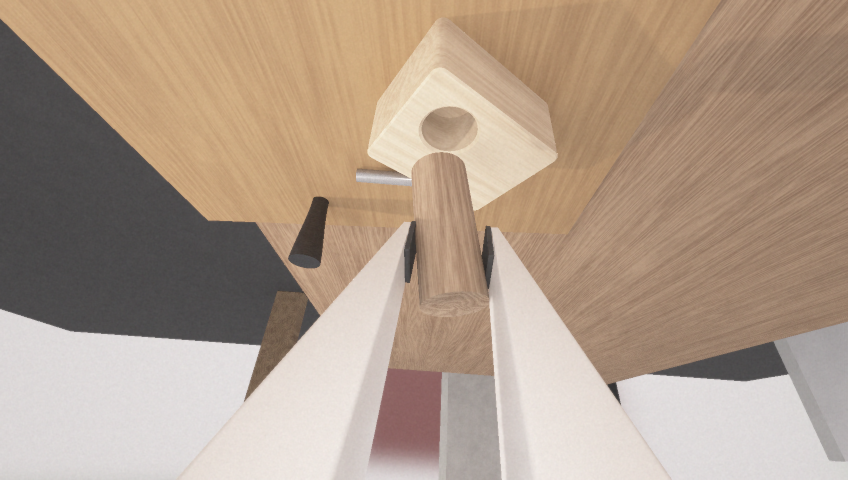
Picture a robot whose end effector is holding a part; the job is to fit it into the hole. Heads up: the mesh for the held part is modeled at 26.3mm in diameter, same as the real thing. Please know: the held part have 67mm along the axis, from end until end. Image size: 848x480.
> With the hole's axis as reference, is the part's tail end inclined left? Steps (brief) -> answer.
Tip at [438, 172]
50 mm back along its center line: [449, 264]
If it were straight, that would be at [433, 265]
The difference has a component of 16.0 px right
At about 2.48 px/mm, that's 16.0 / 2.48 = 6.5 mm
Its tail end leans asin(6.5 / 50) = 7° that way, so its tip points left
Final answer: no
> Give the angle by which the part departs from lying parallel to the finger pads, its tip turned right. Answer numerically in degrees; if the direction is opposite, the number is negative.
-9
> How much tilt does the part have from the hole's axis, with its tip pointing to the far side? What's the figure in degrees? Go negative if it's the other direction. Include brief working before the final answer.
If it were straight, the part would be seen about 48° from end-on
It's seen about 47° from end-on
Its tail end leans 48 - 47 = 1° to the near side, so its tip points to the far side
Final answer: +1
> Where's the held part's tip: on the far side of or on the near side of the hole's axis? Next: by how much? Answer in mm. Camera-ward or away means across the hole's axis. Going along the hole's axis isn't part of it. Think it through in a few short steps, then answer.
Tip at [438, 172], hole at [449, 132]
Gap along the axis ≈ 27.7 mm
Pushed straight in, it lands at [440, 132]
Its miss has a component of 0.4 px to the far side
Scale that way ≈ 1.51 px/mm
Offset = 0.4 / 1.51 = 0.3 mm
Final answer: far side, 0.3 mm
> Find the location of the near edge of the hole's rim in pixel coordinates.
[450, 108]
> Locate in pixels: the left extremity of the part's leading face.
[411, 174]
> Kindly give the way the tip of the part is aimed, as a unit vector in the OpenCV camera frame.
[-0.07, -0.85, 0.53]
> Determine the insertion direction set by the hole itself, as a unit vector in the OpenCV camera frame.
[0.06, -0.86, 0.51]
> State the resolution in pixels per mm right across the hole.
1.9
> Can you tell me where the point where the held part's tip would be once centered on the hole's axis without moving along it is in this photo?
[448, 172]
